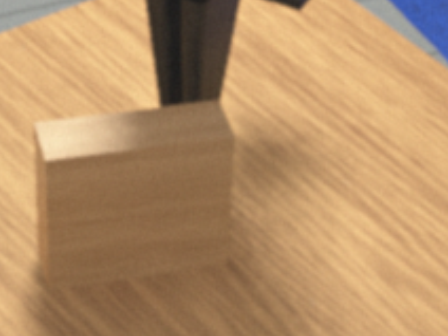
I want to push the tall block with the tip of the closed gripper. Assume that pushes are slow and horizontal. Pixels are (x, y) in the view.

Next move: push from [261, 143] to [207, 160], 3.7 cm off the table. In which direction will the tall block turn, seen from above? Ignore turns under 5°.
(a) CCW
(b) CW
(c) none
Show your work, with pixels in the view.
In the view, it goes mostly left.
The center of mass is at [133, 195]. Projected to the push's height, it's at [133, 183].
The push's line passes through the center of mass.
Pushing left, through the center of mass, slides it with almost no turn.
Answer: c
